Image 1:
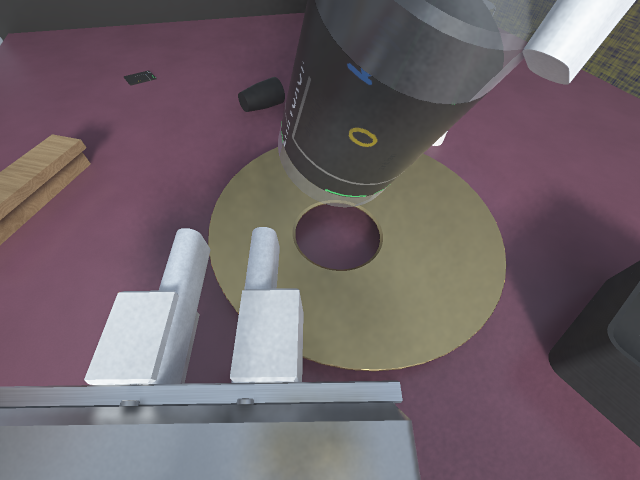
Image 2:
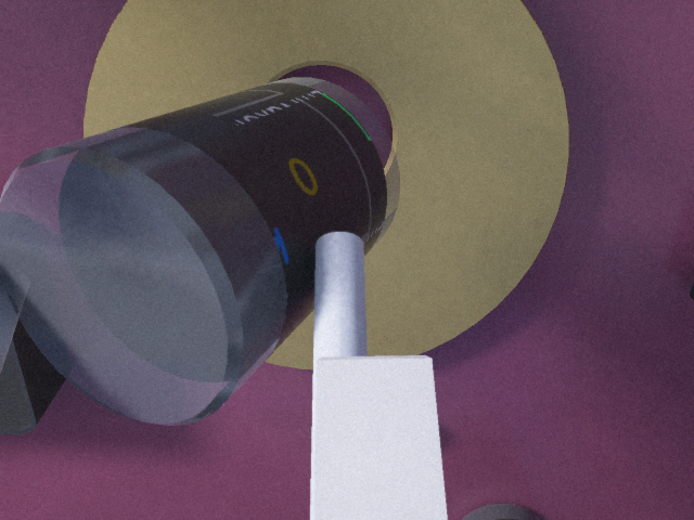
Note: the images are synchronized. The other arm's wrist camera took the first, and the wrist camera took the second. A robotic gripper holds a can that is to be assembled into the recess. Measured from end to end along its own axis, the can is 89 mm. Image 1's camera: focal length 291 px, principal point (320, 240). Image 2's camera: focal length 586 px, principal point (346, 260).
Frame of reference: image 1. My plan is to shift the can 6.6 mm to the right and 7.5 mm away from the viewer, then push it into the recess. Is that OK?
No. Swing the can's back end 15° to the left and 19° away from the viewer, pivoting on its leading end. Then make that move, and push it straight in.
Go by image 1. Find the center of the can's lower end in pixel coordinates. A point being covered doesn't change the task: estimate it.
(336, 154)
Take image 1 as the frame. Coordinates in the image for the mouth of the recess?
(337, 232)
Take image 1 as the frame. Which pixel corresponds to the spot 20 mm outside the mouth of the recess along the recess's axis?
(340, 213)
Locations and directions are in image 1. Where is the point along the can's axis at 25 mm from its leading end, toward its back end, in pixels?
(354, 121)
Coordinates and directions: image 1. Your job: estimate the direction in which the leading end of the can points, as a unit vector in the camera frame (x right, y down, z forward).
[-0.26, 0.28, 0.92]
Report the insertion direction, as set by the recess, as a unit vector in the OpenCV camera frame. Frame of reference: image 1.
[-0.04, 0.60, 0.80]
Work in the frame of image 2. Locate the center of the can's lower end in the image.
(312, 173)
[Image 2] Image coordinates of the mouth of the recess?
(322, 138)
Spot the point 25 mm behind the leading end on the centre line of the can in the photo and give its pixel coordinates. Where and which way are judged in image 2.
(273, 198)
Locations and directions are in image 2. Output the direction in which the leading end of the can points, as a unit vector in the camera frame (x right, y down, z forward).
[0.40, -0.40, 0.82]
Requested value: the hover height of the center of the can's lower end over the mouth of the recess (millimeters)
71.6
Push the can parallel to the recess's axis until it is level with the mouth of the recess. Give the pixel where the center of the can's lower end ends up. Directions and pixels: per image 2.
(320, 115)
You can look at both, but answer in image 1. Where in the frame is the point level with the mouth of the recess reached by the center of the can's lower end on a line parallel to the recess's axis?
(327, 239)
